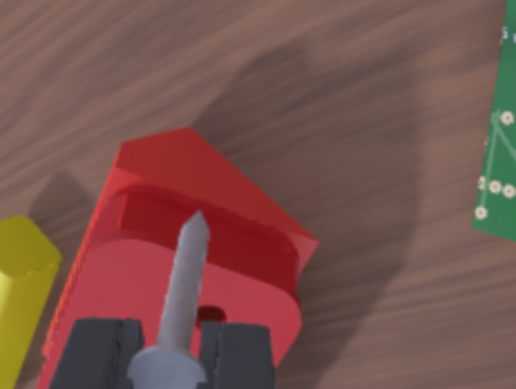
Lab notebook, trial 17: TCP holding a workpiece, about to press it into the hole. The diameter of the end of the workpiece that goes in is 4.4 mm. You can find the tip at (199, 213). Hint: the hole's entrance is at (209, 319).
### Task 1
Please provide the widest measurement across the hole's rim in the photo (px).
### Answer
36 px

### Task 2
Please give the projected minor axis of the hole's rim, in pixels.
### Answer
26 px

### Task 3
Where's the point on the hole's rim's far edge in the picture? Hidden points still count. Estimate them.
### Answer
(207, 332)

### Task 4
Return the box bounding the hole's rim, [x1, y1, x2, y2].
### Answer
[191, 306, 227, 332]

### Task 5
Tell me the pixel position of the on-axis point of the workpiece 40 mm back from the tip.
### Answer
(168, 371)

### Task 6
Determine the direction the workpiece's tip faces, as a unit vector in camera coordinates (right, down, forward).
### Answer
[0.10, -0.45, 0.89]

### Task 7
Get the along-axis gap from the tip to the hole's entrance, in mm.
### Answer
1 mm

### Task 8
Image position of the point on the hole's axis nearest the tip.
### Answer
(208, 323)

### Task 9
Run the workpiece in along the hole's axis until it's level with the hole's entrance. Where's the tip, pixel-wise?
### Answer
(199, 209)

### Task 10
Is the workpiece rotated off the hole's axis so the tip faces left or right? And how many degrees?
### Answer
Right, 2°

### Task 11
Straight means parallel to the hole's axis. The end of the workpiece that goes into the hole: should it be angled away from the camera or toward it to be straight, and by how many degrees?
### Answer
Toward the camera, 6°

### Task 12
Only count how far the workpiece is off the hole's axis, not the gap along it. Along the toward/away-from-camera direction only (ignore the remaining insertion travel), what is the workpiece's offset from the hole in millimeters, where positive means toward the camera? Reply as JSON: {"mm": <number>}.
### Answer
{"mm": 24}

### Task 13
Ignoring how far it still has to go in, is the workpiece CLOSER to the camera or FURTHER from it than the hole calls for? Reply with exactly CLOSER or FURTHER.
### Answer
CLOSER
